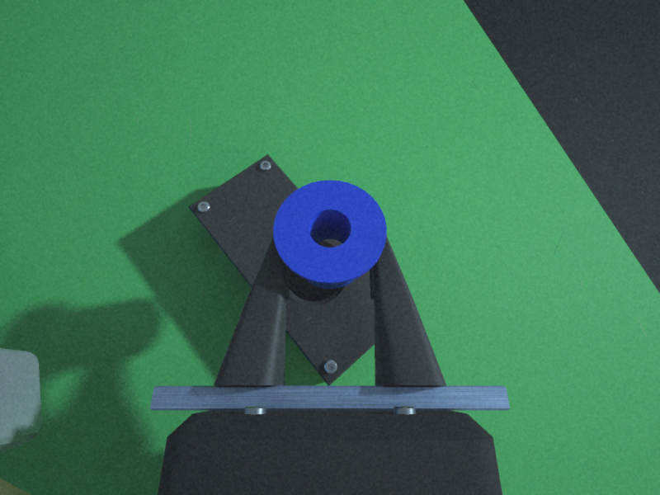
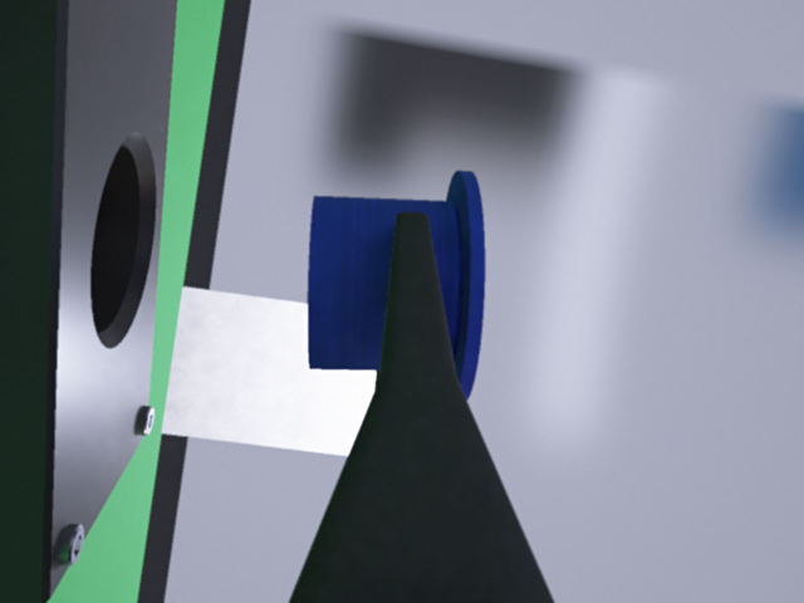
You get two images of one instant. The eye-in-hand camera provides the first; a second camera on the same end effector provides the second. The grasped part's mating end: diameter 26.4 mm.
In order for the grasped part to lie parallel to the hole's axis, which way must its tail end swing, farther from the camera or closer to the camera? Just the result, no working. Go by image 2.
farther

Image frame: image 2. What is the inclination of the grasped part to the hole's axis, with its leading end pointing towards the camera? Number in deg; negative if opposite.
-1.6

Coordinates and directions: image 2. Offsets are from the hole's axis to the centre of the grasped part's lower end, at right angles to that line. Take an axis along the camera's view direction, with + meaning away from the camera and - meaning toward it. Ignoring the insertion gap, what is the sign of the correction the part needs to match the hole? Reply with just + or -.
-

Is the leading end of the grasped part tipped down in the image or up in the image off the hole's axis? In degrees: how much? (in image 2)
6.4 deg down

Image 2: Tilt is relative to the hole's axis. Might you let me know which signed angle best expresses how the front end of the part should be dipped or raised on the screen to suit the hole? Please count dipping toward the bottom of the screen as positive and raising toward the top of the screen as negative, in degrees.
-6.4°
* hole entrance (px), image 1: (313, 271)
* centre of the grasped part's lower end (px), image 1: (330, 255)
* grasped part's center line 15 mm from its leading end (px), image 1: (330, 238)
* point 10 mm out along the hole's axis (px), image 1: (314, 265)
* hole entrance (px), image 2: (127, 241)
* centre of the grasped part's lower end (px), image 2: (312, 283)
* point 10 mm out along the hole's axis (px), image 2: (198, 252)
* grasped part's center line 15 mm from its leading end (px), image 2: (410, 286)
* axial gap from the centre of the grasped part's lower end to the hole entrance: 26.5 mm
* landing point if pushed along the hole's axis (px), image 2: (134, 257)
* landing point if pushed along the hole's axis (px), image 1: (325, 271)
